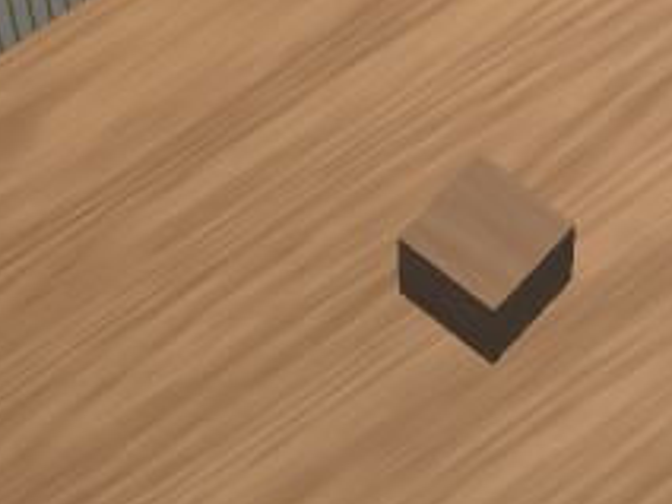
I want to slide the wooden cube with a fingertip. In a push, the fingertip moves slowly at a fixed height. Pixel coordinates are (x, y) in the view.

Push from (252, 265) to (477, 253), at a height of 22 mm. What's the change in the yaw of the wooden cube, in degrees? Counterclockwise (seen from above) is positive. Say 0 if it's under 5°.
0
